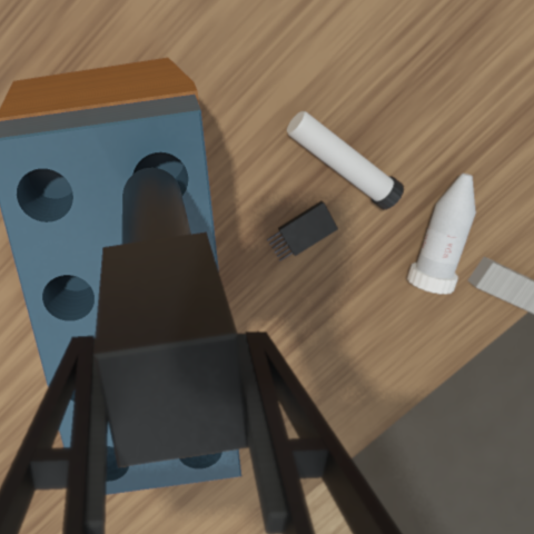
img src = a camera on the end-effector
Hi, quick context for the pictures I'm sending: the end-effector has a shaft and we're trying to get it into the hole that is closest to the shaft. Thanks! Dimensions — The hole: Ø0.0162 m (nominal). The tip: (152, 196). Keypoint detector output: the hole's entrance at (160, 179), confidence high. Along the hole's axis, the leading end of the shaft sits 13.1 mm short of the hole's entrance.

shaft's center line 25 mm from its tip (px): (155, 228)
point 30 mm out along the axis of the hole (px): (163, 215)
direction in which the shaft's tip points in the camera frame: [-0.08, -0.44, 0.90]
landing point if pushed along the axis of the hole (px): (151, 182)
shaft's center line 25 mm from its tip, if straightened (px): (153, 230)

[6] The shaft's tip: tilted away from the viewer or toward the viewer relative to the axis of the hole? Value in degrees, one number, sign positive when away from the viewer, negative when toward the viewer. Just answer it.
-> +1

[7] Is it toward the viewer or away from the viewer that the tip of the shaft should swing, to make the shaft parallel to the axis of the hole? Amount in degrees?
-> 1° toward

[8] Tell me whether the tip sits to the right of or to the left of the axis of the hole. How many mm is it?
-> 3 mm left

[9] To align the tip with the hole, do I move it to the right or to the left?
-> right

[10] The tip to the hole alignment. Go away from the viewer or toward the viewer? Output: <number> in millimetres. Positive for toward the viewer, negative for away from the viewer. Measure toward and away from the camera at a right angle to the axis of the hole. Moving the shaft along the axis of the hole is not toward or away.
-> 0
